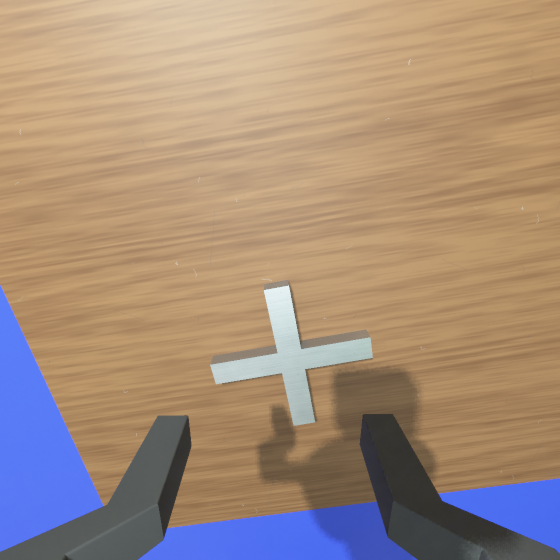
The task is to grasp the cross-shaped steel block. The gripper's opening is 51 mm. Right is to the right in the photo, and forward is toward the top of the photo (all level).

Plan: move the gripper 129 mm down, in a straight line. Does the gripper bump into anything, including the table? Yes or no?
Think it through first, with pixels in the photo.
Path of the gripper's tip: (275, 430) to (275, 283)
Height above the table: 121 mm to -8 mm
After 121 mm, a finger hits the table at (235, 279).
Answer: Yes
